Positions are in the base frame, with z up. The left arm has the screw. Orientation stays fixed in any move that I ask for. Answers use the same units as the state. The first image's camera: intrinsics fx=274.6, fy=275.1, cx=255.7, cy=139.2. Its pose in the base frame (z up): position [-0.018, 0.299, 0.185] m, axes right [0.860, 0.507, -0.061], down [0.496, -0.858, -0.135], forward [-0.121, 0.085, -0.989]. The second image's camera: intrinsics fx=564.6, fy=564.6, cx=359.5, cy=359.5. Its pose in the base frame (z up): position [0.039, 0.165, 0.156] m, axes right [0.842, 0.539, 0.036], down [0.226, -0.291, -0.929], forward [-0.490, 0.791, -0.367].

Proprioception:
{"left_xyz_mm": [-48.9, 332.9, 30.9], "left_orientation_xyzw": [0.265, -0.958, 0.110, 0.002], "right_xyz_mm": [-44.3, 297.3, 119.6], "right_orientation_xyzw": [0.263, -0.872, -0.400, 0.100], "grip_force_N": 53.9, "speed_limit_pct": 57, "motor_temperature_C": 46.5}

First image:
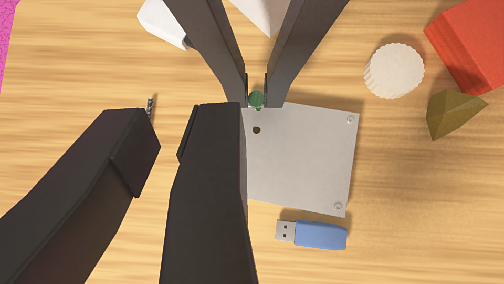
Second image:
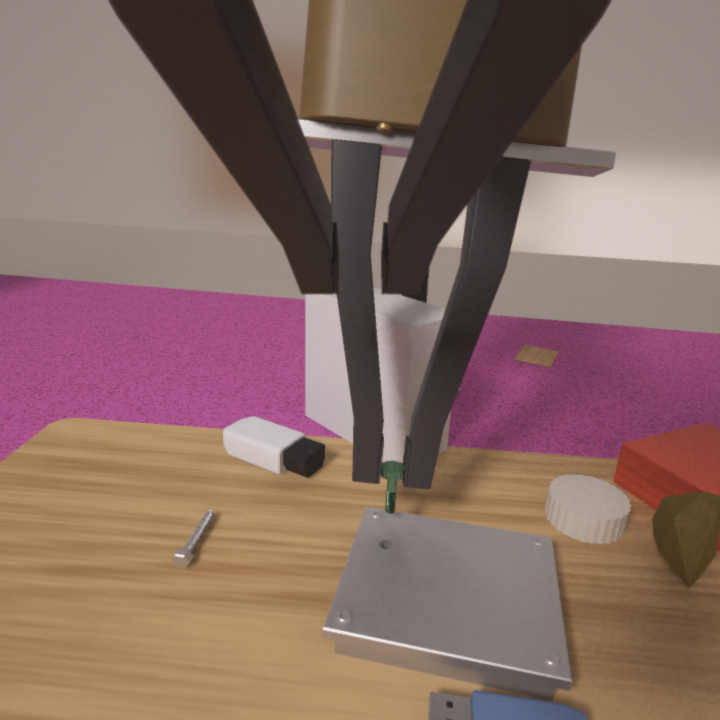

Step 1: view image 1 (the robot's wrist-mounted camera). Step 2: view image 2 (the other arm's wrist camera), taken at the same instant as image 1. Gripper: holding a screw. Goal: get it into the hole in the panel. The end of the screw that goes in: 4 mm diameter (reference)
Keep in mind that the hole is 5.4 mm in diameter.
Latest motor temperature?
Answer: 46.5 C

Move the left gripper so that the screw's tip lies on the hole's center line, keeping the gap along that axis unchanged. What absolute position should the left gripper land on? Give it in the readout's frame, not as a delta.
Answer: [-43.8, 321.7, 30.9]

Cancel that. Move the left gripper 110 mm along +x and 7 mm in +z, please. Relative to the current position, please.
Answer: [110.0, 0.0, 7.0]
